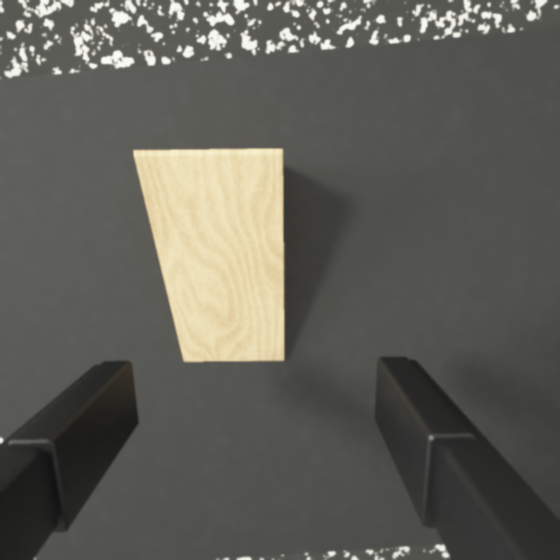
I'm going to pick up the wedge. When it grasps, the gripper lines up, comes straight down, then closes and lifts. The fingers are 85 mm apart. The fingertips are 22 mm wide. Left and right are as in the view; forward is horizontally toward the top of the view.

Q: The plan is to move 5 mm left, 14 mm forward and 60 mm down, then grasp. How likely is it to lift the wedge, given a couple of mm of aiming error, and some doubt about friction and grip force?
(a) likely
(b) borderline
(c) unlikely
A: b

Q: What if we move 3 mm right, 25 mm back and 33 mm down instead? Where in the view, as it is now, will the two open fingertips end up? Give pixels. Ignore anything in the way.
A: (176, 404) and (359, 402)

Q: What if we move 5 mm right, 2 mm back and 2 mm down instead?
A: (152, 395) and (387, 391)
